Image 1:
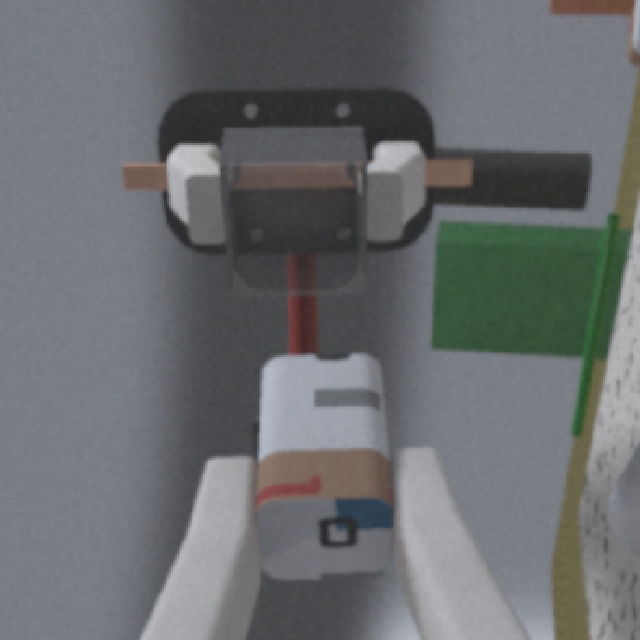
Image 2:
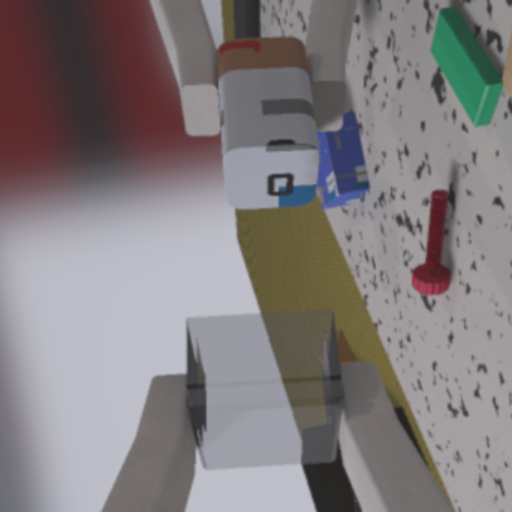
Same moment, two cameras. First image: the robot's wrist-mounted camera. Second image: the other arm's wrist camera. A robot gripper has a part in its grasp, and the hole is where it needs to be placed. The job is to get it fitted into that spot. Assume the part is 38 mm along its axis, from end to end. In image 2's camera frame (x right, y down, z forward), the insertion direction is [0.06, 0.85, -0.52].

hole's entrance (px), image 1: [295, 233]
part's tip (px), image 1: [323, 398]
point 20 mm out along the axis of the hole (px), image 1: [296, 276]
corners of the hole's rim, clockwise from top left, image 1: [225, 172], [361, 170], [359, 289], [235, 291]
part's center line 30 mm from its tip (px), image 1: [325, 508]
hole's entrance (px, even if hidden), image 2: [262, 351]
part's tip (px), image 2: [271, 179]
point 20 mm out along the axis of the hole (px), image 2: [258, 287]
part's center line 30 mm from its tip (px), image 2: [263, 93]
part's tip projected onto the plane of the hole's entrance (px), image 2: [282, 312]
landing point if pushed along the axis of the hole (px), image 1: [318, 293]
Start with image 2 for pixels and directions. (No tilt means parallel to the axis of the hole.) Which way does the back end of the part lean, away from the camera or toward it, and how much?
Toward the camera, 6 degrees.
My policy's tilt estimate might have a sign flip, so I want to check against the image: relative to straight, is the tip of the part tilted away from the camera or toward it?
The tip is tilted away from the camera.
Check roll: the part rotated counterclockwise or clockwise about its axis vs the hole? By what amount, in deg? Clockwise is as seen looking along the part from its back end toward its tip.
counterclockwise, 1 degree
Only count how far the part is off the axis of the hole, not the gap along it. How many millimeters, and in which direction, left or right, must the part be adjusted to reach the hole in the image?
5.5 mm, left
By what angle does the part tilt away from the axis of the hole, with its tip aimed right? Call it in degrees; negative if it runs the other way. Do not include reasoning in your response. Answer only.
1
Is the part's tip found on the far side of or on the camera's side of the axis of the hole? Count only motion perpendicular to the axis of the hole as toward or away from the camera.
camera's side
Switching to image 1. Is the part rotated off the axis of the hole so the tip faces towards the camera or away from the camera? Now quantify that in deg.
towards, 6 degrees
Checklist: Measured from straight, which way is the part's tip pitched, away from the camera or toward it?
The tip is pitched 6° toward the camera.
